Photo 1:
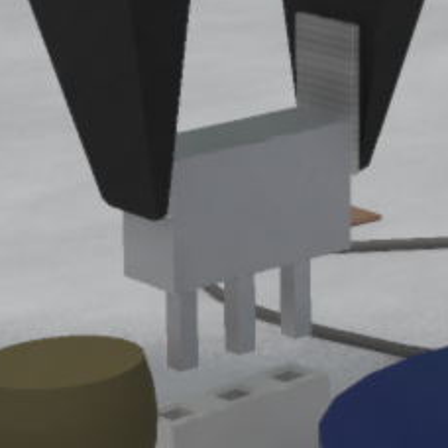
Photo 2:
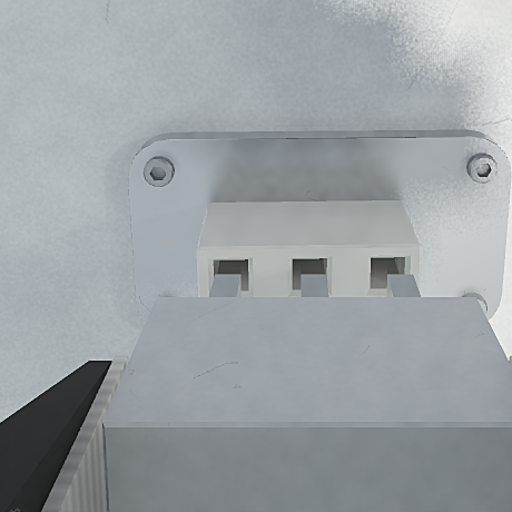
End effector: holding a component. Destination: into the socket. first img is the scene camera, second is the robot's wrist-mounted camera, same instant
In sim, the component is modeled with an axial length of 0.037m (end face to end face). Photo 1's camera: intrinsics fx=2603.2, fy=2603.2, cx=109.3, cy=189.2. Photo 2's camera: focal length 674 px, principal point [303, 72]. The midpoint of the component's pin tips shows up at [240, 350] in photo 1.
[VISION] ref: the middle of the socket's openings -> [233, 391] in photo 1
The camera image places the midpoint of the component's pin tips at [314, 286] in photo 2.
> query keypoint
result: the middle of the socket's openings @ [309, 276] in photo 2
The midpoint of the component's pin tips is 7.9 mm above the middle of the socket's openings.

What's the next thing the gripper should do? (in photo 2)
Tilt the component's rear end 4° to the far side, pivoting on its leading end. Move the component 3.2 mm to the far side. Then guide it straight in.
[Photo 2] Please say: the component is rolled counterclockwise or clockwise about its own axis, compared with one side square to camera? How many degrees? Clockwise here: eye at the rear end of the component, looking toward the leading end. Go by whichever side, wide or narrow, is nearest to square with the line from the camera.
Clockwise, 2°
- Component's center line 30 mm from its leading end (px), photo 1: [237, 174]
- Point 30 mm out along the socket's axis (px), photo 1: [217, 217]
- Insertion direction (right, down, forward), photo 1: [0.10, 0.97, 0.23]
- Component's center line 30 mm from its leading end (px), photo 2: [319, 435]
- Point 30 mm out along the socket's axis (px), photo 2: [321, 422]
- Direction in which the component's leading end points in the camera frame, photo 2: [0.00, -0.17, 0.99]
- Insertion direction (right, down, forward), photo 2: [-0.03, -0.24, 0.97]
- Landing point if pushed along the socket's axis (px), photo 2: [311, 257]
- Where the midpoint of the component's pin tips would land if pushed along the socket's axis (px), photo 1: [244, 396]
